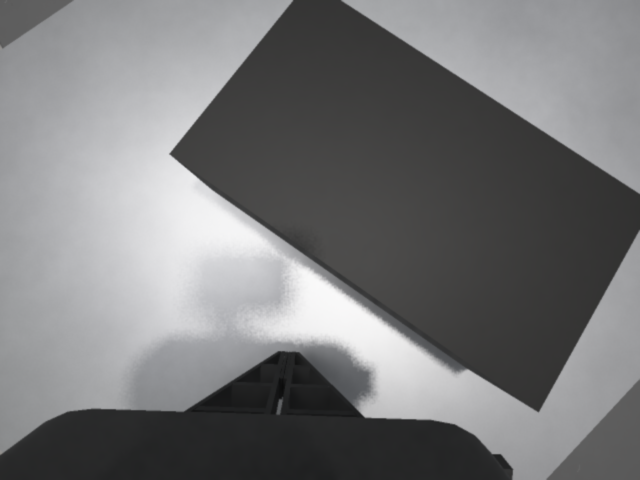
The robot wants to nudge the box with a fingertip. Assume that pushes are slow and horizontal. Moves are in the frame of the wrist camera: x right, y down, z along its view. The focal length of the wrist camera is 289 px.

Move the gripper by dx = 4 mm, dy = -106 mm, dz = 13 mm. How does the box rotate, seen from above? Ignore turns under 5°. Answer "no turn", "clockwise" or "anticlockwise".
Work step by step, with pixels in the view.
The push goes from (288, 360) to (298, 159).
In the view, it goes mostly up.
The center of mass is at (397, 195).
The push's line passes left of the center of mass.
Pushing up, left of the center of mass, turns it clockwise.
Answer: clockwise
